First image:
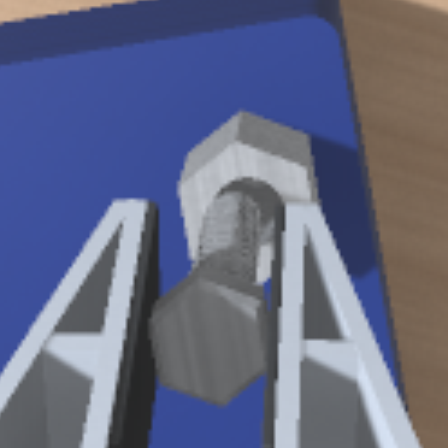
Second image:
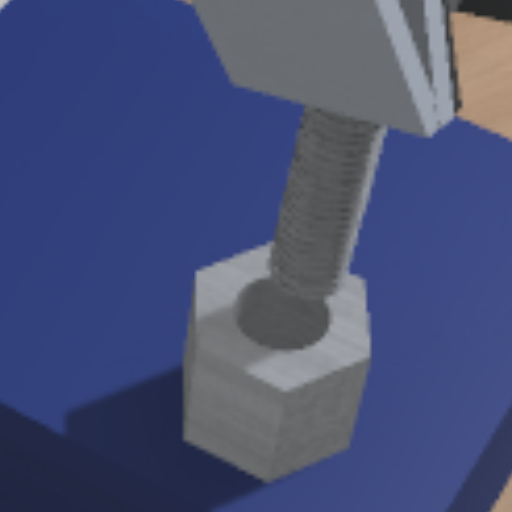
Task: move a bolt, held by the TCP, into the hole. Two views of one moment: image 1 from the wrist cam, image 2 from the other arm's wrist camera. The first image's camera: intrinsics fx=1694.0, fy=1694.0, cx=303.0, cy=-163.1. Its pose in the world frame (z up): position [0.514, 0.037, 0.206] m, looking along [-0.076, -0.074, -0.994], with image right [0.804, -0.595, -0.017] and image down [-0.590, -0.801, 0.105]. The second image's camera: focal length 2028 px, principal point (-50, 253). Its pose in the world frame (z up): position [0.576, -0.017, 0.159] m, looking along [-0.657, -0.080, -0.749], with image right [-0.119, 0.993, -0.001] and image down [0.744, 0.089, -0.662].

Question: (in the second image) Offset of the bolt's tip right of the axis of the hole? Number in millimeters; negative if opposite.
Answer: 1.2

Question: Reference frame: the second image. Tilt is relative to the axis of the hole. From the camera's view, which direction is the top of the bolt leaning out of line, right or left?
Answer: Right

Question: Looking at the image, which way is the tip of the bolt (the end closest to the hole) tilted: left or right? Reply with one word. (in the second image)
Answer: left

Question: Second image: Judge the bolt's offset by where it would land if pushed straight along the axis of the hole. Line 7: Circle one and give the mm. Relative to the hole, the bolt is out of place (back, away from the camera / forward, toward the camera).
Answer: Back, away from the camera, 0.7 mm

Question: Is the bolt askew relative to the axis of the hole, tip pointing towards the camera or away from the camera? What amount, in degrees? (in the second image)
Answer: away, 1°

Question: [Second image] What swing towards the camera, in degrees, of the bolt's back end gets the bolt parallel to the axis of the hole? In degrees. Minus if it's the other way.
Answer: -1
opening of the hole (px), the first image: (248, 213)
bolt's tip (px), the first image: (233, 220)
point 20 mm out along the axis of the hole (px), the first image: (237, 284)
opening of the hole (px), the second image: (281, 313)
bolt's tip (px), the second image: (306, 272)
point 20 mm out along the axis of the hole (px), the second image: (316, 131)
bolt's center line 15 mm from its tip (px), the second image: (340, 137)
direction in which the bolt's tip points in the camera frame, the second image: [-0.02, 0.64, 0.77]
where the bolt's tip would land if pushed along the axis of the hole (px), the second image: (299, 309)
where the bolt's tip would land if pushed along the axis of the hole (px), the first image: (236, 206)
